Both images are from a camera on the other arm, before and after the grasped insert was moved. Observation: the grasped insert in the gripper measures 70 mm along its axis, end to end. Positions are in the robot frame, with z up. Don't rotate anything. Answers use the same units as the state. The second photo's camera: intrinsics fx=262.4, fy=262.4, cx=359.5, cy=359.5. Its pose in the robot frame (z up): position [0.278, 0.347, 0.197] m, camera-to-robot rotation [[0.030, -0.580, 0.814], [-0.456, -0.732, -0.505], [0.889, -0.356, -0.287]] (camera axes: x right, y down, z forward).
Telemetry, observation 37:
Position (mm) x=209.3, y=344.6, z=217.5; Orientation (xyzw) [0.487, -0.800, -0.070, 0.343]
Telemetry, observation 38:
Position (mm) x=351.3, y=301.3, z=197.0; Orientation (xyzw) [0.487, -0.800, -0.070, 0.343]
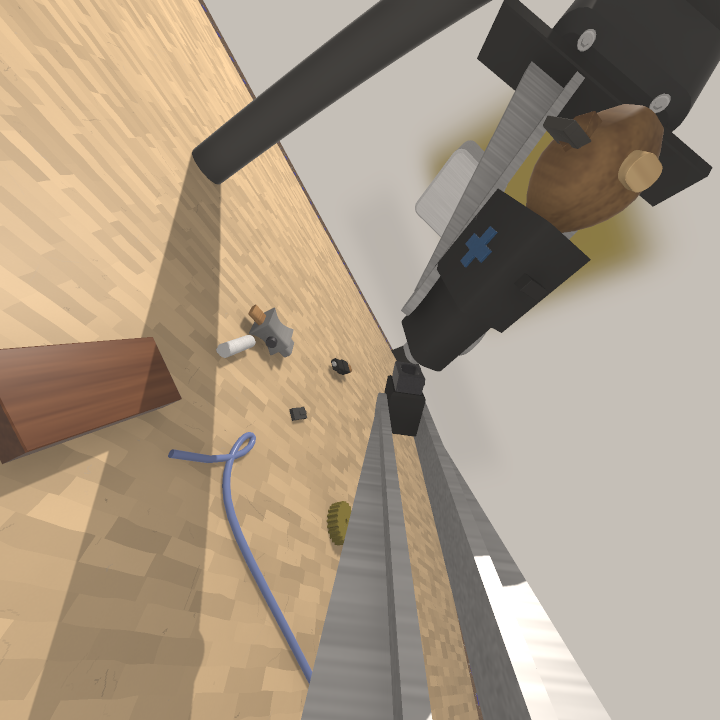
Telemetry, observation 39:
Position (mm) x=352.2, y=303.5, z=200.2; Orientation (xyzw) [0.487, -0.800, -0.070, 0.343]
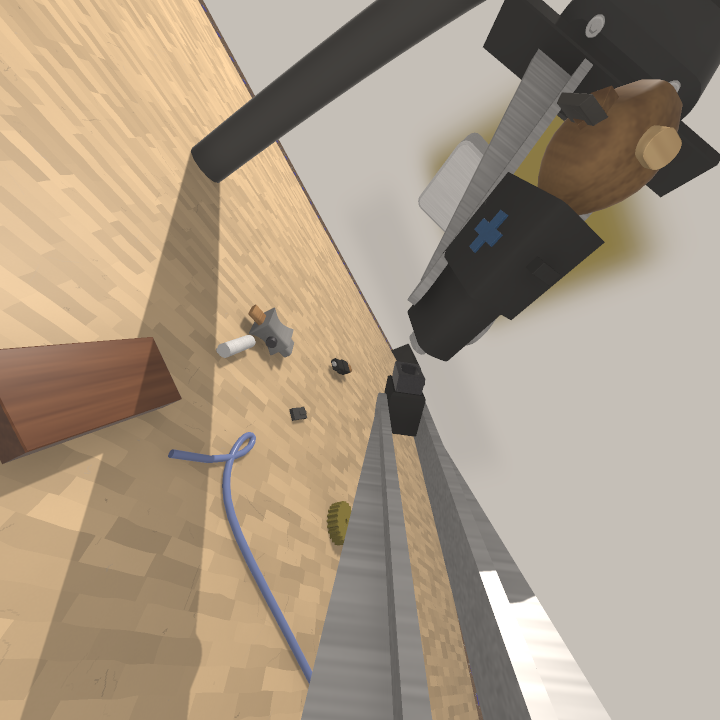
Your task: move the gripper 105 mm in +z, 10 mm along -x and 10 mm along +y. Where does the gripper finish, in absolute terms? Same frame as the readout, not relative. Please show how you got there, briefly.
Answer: Now at x=352.2, y=303.5, z=200.2
Move by x=-10.0, y=10.0, z=105.0
x: 352.2 - 10.0 = 342.2
y: 303.5 + 10.0 = 313.5
z: 200.2 + 105.0 = 305.2
Final answer: x=342.2, y=313.5, z=305.2
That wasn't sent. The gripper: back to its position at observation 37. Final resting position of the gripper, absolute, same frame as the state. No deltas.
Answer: x=209.3, y=344.6, z=217.5
